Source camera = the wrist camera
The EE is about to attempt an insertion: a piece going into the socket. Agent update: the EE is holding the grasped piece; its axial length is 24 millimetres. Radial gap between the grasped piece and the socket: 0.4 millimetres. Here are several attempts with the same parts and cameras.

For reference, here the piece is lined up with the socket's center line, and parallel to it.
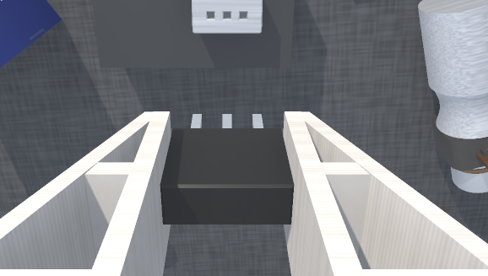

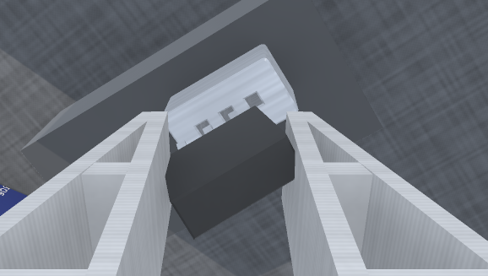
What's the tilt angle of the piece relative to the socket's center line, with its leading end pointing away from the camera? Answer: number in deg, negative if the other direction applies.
10
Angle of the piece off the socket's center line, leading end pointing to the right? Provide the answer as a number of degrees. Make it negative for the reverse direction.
-13
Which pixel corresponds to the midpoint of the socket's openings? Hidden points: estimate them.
(228, 115)
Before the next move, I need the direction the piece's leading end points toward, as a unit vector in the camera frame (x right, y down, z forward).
[-0.21, -0.19, 0.96]

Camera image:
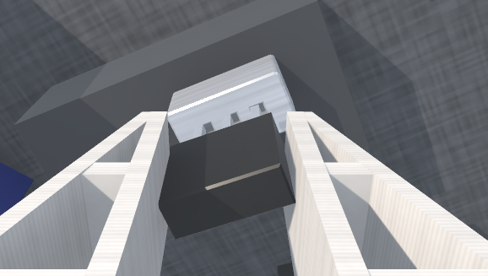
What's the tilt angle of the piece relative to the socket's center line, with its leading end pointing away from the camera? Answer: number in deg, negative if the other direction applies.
0
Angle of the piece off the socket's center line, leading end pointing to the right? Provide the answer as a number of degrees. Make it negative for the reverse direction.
0
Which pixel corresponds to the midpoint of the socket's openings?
(232, 120)
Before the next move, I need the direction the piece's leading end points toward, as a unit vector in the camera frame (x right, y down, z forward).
[0.01, -0.37, 0.93]

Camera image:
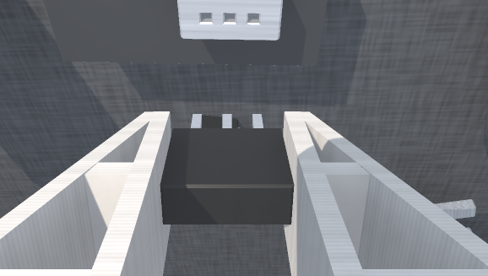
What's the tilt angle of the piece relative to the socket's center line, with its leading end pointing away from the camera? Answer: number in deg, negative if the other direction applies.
20
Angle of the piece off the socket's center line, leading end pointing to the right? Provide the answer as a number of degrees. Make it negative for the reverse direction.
-1
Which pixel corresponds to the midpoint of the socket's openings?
(229, 18)
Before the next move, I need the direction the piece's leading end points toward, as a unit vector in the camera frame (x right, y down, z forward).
[0.00, -0.39, 0.92]

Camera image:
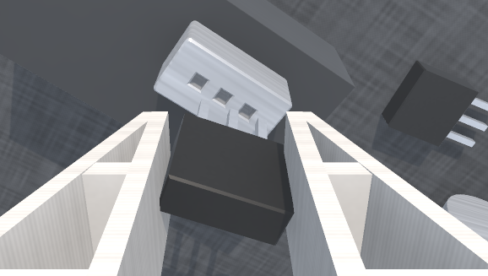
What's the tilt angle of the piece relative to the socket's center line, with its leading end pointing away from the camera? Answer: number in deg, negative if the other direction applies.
-3
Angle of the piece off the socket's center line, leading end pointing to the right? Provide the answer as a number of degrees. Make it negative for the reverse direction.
2
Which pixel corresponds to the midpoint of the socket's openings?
(223, 97)
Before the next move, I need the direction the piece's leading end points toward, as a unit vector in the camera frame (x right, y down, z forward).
[0.06, -0.47, 0.88]

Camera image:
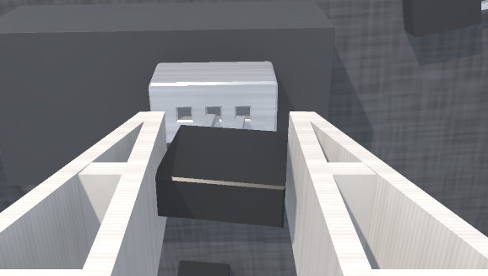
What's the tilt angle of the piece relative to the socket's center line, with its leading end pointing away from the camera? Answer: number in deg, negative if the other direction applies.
2
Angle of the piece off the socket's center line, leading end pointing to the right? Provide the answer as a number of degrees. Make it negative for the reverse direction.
8
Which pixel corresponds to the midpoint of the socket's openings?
(213, 114)
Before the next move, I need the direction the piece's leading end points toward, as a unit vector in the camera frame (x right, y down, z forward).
[0.14, -0.36, 0.92]

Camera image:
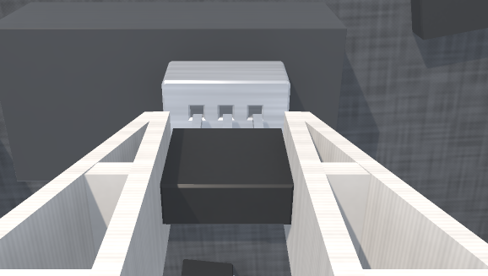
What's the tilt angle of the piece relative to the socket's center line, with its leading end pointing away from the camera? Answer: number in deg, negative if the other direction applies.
0
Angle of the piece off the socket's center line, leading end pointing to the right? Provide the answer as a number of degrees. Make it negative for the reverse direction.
0
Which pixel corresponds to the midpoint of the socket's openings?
(226, 112)
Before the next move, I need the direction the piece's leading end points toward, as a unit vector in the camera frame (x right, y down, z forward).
[0.00, -0.39, 0.92]

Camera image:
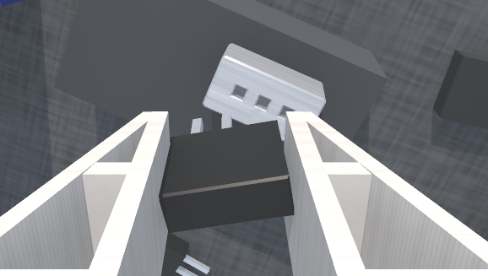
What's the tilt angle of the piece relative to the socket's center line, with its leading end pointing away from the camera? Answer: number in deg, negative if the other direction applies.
-2
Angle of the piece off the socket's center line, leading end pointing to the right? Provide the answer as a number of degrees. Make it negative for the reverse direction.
-8
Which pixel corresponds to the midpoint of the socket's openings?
(262, 103)
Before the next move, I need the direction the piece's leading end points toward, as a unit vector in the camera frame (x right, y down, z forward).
[0.00, -0.39, 0.92]
